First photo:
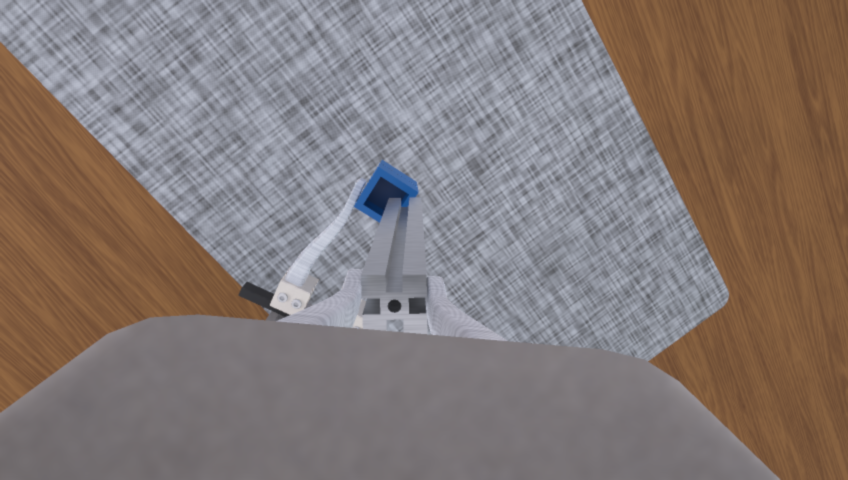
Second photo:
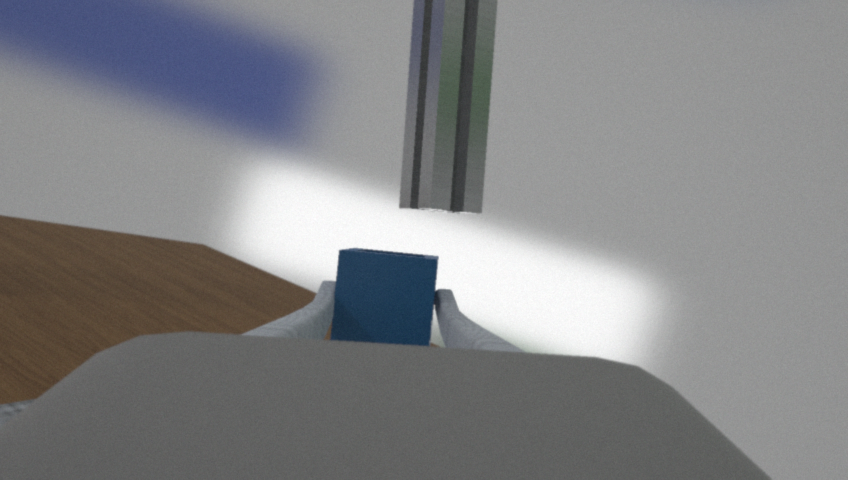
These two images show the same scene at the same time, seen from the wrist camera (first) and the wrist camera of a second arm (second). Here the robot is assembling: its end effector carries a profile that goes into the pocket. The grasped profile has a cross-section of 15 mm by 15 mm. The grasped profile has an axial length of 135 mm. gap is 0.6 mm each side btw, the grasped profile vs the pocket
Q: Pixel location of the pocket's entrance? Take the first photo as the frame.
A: (386, 199)

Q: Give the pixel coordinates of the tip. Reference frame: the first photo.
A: (405, 213)

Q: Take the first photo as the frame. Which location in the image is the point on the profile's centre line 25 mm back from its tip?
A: (404, 223)

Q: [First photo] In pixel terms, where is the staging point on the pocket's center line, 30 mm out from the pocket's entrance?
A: (383, 209)

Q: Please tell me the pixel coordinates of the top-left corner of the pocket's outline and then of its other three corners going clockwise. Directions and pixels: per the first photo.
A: (380, 176), (409, 194), (391, 222), (363, 204)

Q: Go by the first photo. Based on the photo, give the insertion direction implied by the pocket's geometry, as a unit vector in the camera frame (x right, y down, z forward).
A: [-0.04, -0.22, 0.97]

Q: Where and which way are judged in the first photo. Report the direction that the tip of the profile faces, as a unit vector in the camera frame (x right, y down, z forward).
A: [-0.02, -0.21, 0.98]

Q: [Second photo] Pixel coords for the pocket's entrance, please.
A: (392, 252)

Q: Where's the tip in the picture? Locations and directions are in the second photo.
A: (439, 211)

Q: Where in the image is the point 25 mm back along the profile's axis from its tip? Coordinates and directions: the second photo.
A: (446, 110)

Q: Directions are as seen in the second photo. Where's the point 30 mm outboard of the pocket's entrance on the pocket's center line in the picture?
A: (404, 132)

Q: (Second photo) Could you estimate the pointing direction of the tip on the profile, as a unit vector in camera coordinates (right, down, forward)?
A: [-0.07, 1.00, 0.02]

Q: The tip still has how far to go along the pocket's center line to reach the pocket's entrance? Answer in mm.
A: 11.5 mm

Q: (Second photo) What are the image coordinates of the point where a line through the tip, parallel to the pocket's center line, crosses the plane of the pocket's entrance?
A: (435, 257)

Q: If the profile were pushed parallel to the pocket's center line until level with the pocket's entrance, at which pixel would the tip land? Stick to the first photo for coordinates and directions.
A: (405, 209)

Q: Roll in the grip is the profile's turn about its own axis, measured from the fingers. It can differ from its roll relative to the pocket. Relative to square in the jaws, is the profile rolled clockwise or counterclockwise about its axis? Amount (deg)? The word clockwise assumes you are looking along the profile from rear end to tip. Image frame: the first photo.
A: 7 degrees counterclockwise

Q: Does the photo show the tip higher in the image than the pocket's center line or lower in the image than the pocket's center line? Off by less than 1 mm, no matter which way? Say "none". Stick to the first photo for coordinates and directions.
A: Lower

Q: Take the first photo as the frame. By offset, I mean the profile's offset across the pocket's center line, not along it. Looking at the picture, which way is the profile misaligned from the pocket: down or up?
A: Down

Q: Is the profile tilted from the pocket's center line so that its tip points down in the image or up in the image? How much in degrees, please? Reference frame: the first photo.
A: 1 degree down

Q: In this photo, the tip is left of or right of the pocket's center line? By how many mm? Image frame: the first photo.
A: 9.3 mm right

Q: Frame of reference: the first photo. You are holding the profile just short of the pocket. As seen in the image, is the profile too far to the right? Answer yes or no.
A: Yes

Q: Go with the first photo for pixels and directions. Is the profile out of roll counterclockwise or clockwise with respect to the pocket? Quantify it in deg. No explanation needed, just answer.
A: 34 degrees counterclockwise

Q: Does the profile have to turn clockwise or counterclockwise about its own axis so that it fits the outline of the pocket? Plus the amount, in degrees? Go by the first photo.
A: 34 degrees clockwise

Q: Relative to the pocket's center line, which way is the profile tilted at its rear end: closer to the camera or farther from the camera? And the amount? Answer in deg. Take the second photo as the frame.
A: 0 degrees

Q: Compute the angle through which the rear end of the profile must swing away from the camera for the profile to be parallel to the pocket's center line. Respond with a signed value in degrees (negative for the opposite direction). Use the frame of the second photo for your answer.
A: 0
